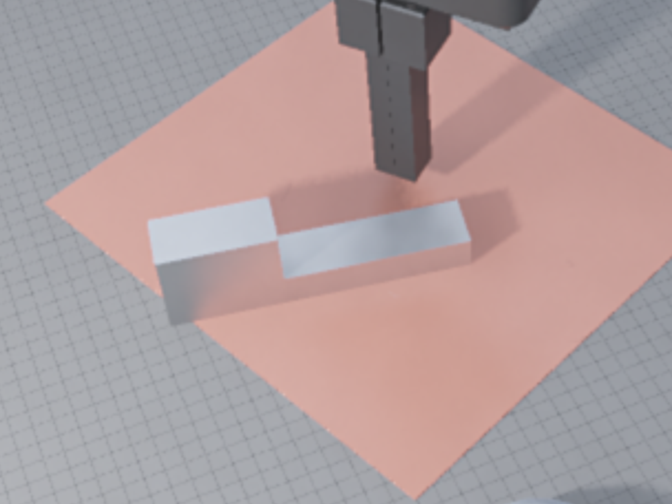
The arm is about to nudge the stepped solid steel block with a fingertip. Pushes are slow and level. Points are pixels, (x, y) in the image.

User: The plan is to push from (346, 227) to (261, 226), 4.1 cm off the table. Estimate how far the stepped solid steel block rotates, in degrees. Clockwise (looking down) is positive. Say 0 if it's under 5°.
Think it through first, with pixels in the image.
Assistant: In the image, it goes mostly left.
The center of mass is at (278, 257). Projected to the push's height, it's at (273, 226).
The push's line passes through the center of mass.
Pushing left, through the center of mass, slides it with almost no turn.
Answer: 0
